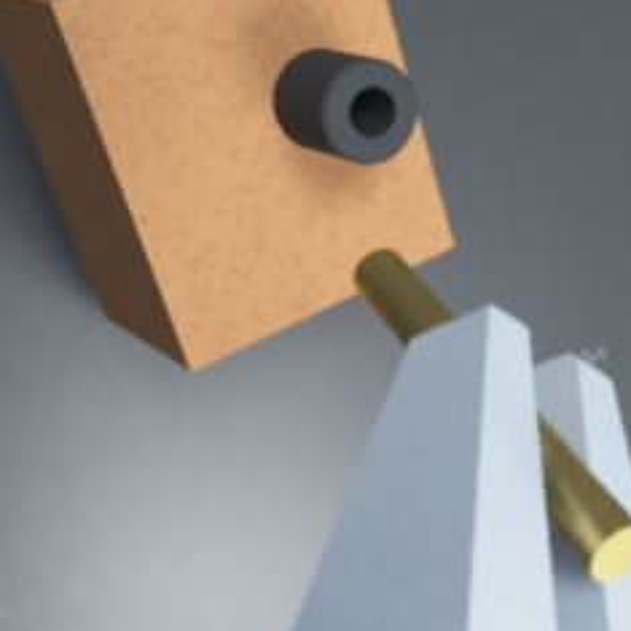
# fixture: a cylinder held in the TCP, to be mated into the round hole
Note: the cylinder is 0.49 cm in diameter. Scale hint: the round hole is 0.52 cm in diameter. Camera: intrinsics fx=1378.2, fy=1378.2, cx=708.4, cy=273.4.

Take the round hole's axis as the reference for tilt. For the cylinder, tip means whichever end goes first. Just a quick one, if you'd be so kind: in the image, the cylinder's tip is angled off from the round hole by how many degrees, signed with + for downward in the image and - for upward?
-18°
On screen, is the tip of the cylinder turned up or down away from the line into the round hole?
up
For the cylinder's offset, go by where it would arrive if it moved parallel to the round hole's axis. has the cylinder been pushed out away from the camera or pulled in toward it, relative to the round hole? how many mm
pulled in toward the camera, 2.5 mm
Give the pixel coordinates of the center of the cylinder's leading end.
(378, 271)
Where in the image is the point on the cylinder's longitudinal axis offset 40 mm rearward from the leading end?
(619, 552)
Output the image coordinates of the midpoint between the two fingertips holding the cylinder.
(514, 350)
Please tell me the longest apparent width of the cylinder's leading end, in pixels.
55 px
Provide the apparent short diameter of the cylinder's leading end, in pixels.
41 px
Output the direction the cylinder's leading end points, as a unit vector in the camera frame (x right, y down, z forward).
[-0.58, -0.51, 0.63]
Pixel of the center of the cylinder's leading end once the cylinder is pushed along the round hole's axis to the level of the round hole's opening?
(306, 242)
